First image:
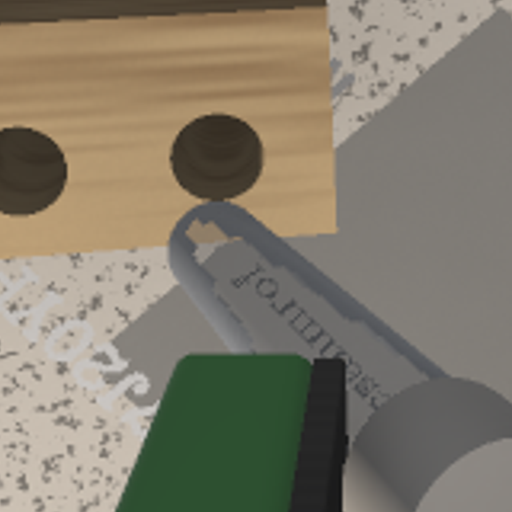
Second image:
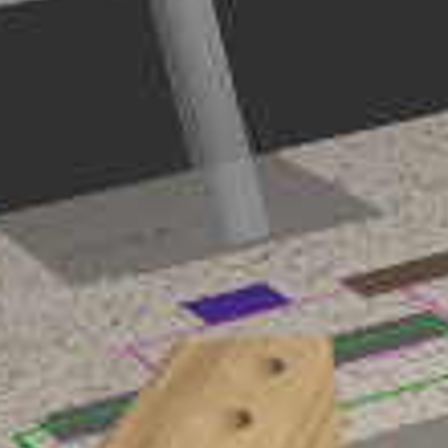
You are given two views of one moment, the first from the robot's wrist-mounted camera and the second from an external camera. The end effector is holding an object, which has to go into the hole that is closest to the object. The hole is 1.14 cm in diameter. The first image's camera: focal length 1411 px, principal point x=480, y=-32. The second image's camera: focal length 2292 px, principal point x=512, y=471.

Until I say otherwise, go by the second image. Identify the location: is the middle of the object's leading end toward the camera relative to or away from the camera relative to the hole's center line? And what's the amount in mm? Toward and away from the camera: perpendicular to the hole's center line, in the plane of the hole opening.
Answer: 0 mm
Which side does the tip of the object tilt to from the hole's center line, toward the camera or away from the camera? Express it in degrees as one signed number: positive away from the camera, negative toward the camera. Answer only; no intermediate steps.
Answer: -16
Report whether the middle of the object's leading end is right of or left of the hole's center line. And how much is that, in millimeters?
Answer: Right, 1 mm
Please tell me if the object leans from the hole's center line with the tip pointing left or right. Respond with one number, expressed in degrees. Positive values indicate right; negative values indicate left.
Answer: +7
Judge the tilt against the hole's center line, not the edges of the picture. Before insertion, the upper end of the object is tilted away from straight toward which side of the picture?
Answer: Left
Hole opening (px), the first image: x=217, y=157
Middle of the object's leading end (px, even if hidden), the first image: x=213, y=246
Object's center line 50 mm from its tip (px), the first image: x=341, y=378
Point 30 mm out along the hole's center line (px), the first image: x=212, y=260
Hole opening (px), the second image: x=253, y=368
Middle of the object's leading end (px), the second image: x=242, y=241
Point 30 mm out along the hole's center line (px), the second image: x=233, y=211
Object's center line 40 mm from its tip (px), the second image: x=185, y=17
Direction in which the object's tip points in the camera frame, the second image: [0.23, 0.96, 0.18]
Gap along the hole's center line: 24 mm
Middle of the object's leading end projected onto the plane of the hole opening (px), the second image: x=258, y=368
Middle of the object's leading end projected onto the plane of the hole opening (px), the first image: x=217, y=165
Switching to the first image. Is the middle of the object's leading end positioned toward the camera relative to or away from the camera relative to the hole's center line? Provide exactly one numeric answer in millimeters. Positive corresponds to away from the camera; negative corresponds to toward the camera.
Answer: +1
